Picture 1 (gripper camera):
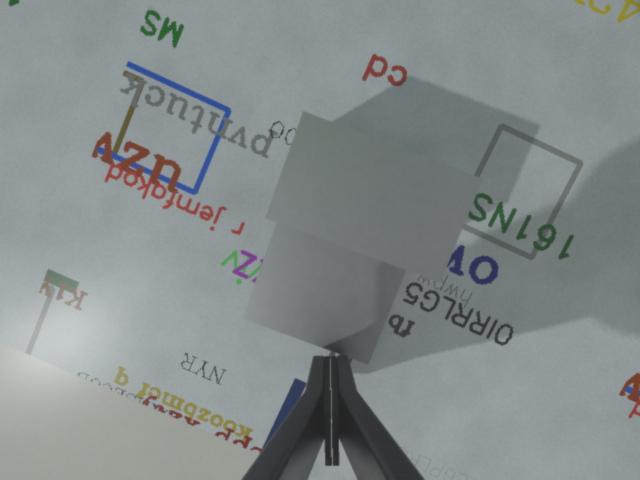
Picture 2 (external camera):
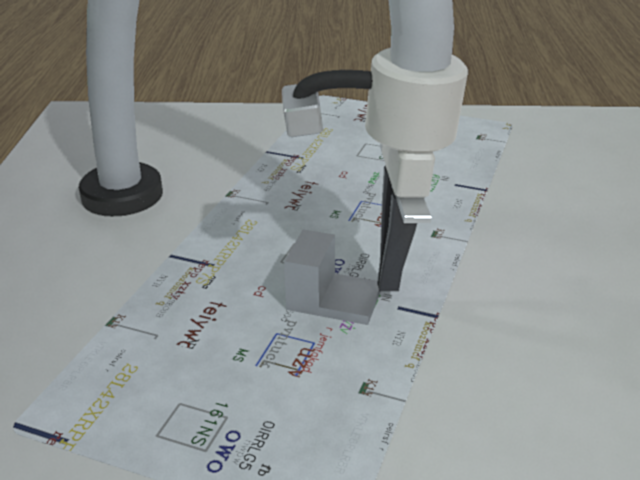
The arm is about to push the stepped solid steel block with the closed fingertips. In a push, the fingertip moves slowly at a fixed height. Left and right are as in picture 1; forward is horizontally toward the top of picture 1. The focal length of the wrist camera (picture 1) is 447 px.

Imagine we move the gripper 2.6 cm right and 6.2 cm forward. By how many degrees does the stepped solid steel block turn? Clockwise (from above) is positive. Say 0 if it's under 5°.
-34
